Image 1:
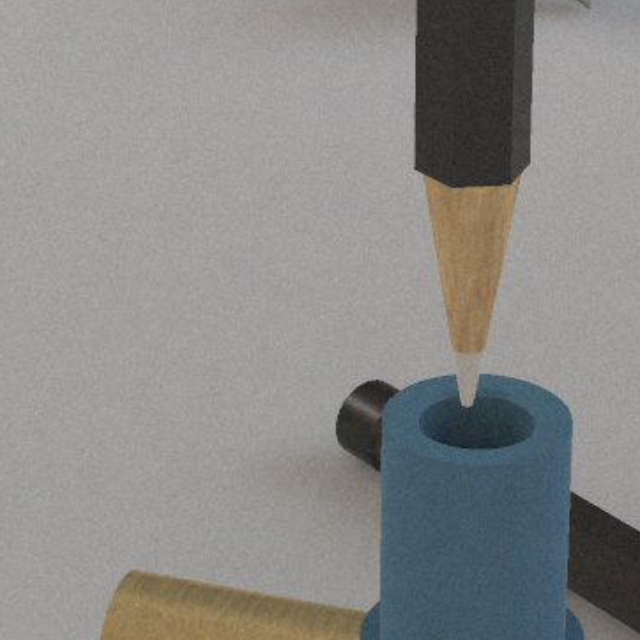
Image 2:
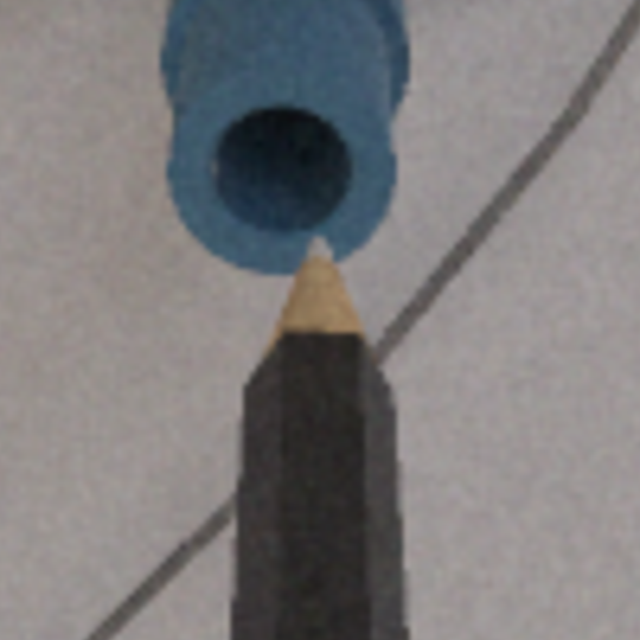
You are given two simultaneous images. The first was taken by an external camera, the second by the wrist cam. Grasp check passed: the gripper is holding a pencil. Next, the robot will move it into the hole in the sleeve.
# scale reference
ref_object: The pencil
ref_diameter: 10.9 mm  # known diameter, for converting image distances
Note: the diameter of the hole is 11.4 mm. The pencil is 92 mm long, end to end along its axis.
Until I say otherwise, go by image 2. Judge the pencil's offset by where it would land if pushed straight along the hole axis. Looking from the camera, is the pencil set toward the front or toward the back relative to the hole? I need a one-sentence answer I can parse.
It is set toward the back.
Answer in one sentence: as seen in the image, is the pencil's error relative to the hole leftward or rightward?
Its error is rightward.
